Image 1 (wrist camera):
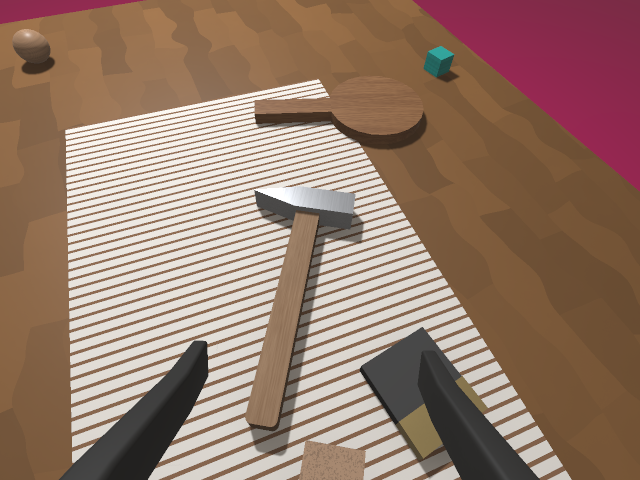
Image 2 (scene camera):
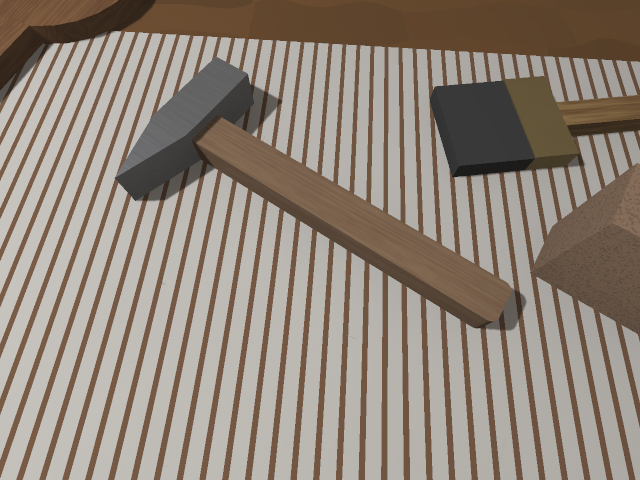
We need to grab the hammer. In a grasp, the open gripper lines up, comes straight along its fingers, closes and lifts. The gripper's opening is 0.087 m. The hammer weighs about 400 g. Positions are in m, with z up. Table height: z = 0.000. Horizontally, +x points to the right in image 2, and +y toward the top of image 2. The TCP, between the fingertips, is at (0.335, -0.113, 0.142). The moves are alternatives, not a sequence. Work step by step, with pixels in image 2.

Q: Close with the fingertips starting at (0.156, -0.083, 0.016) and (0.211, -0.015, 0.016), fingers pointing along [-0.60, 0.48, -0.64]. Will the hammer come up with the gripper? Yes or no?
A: Open fingertips: (169, 189) and (276, 93)
Their height above the table: 0.016 m
Way in: clear.
The fingers overlap it by 0.014 m from their tips.
Width at the pads: 0.023 m
Once gripped, the pads press on it about 5° from head-on.
Weight: about 400 g
Center of mass: (210, 130)
The pads can hold that.
Answer: Yes

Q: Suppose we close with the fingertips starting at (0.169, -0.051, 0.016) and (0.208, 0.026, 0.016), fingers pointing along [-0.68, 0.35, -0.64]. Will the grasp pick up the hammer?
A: Open fingertips: (200, 142) and (275, 45)
Their height above the table: 0.016 m
Way in: a finger hits the hammer at (218, 156).
Answer: No.
